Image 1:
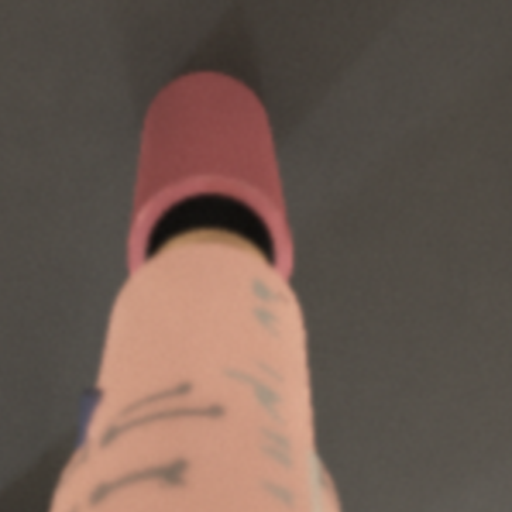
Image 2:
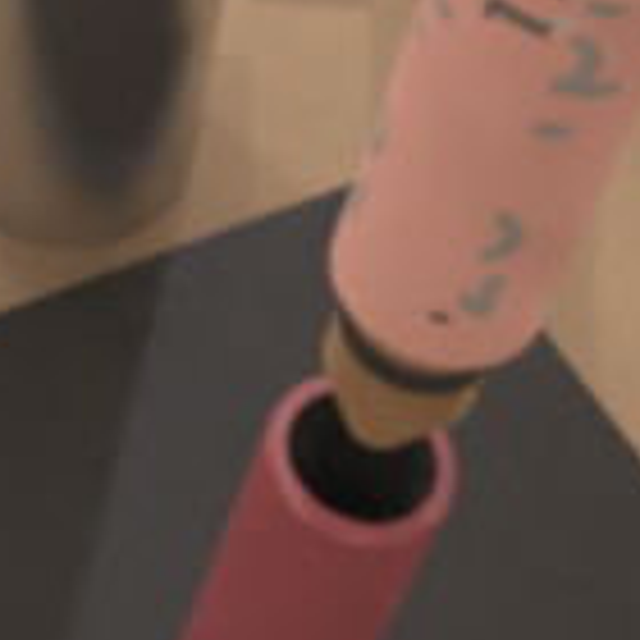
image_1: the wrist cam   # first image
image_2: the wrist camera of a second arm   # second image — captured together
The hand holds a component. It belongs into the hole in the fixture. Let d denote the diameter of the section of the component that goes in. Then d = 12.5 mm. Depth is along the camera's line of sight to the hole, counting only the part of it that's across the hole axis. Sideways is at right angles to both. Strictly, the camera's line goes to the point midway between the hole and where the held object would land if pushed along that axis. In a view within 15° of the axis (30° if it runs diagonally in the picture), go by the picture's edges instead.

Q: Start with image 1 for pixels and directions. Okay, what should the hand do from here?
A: Tilt the component's back end 2° to the near side, pivoting on its tip. Then slide it straight in.
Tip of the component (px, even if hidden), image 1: (210, 271)
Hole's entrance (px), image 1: (210, 256)
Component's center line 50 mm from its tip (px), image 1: (198, 487)
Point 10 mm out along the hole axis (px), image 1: (211, 285)
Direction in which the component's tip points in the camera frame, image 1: [-0.04, -0.41, 0.91]
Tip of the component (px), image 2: (378, 420)
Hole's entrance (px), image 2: (362, 454)
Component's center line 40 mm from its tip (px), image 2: (519, 82)
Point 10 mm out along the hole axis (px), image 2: (393, 386)
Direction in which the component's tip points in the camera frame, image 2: [-0.21, 0.74, 0.64]
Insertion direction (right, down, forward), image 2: [-0.21, 0.71, 0.67]
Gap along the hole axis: 5 mm
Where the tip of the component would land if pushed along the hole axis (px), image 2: (362, 454)
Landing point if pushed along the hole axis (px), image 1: (210, 257)
